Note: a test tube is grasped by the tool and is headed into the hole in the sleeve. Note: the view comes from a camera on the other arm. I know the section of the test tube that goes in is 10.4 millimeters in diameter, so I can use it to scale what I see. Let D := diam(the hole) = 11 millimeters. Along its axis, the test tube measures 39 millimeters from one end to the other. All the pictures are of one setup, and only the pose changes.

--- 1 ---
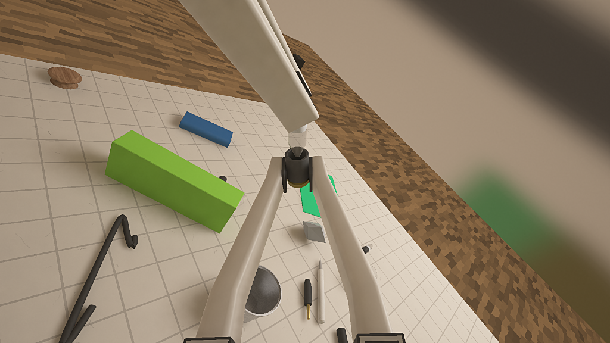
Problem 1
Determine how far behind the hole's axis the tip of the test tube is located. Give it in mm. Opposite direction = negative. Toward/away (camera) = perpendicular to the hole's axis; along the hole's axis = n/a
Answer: -4
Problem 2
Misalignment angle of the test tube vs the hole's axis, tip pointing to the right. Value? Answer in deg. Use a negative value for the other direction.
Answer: -1
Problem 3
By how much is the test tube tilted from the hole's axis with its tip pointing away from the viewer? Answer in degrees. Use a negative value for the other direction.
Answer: -2
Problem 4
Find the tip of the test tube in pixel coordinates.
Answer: (297, 155)
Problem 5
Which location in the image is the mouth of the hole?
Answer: (296, 153)

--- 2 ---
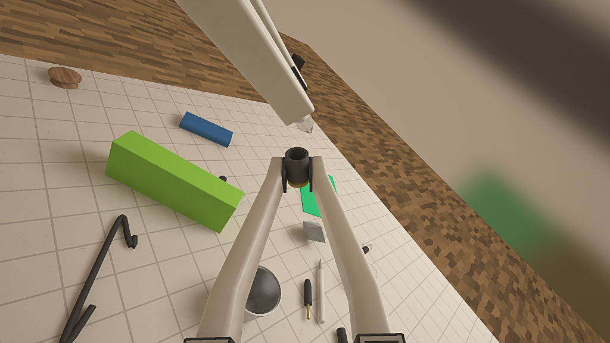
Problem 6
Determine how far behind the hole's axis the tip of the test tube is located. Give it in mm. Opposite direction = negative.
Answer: 18
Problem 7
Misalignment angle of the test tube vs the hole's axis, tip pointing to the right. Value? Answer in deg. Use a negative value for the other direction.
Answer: 18
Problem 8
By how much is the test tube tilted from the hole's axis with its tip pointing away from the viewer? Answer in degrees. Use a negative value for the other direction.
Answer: 21
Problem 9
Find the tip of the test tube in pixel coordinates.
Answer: (310, 132)
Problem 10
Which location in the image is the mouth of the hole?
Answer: (296, 153)

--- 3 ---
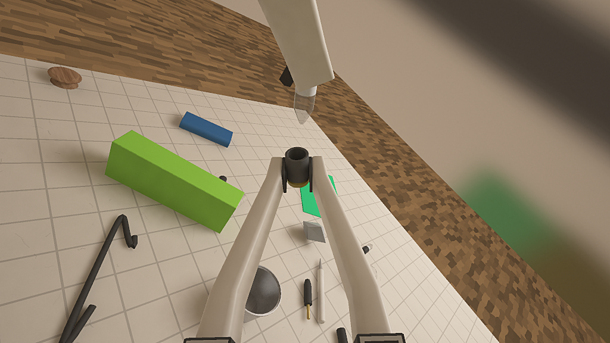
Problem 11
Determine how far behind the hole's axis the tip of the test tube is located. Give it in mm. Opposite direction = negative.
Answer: -2
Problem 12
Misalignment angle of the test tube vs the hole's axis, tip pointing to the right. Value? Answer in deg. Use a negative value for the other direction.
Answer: -8
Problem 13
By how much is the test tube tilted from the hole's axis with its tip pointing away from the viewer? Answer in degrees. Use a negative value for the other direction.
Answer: 1
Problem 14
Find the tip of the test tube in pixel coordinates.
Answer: (301, 123)
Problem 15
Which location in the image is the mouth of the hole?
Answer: (296, 153)

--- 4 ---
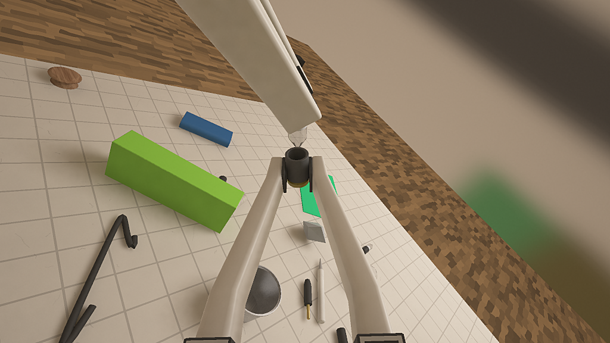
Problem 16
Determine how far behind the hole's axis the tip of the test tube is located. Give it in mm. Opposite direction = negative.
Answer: -4
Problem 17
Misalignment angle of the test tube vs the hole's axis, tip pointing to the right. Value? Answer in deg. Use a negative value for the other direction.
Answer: -1
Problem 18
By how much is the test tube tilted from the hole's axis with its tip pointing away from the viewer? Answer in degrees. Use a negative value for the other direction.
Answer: 14
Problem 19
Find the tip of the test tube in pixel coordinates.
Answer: (297, 146)
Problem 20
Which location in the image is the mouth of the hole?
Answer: (296, 153)

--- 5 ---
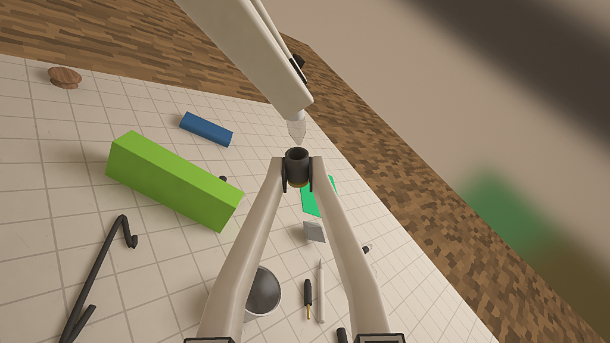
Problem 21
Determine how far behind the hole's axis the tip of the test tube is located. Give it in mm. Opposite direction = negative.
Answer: 0
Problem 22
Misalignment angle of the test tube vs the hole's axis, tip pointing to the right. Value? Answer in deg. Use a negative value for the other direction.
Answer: 4
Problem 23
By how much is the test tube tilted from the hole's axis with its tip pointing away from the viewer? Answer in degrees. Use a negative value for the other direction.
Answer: -1
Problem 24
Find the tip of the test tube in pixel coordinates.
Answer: (299, 144)
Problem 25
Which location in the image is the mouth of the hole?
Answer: (296, 153)

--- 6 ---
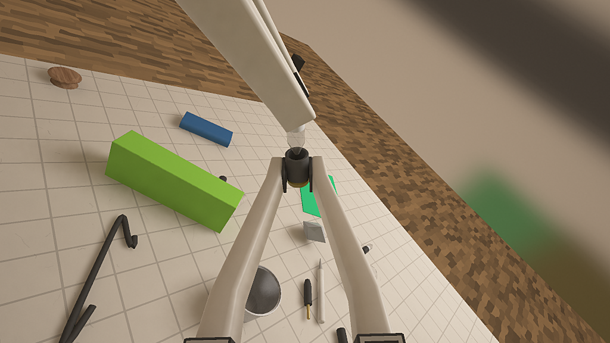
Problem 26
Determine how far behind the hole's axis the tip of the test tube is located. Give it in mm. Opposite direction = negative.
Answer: 0
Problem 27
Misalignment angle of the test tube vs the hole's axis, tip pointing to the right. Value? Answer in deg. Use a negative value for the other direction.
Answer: 0
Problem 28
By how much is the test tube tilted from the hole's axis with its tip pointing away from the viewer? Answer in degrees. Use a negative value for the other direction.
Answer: 0
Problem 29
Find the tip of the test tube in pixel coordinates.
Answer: (296, 153)
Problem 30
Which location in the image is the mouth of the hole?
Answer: (296, 153)

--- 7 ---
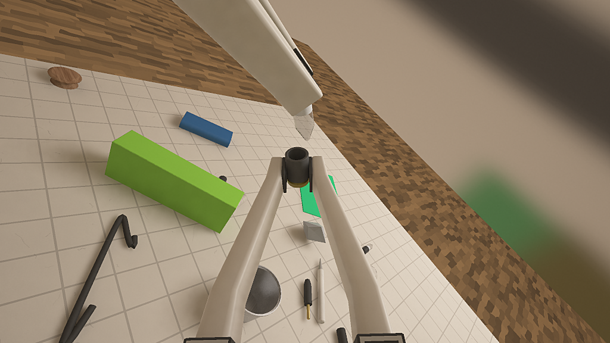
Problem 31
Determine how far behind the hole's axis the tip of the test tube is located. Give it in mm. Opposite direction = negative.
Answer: -4
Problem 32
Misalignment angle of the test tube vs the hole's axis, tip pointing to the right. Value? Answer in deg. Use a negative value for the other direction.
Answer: 7
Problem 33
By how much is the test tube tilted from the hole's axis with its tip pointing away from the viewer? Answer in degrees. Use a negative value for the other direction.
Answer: 2
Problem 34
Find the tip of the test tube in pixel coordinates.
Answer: (307, 139)
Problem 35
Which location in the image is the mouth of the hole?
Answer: (296, 153)

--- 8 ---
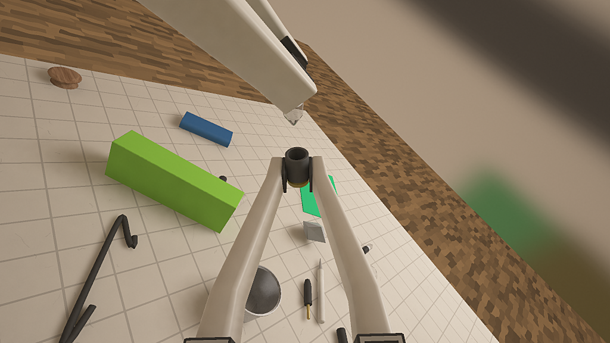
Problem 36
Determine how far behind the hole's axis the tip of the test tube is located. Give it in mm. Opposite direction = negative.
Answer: -2
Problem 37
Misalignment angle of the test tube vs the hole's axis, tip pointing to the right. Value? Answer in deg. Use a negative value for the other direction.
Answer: -1
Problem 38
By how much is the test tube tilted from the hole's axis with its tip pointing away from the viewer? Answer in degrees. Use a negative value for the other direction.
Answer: 20
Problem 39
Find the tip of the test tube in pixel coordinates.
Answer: (293, 123)
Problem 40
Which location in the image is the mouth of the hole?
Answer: (296, 153)
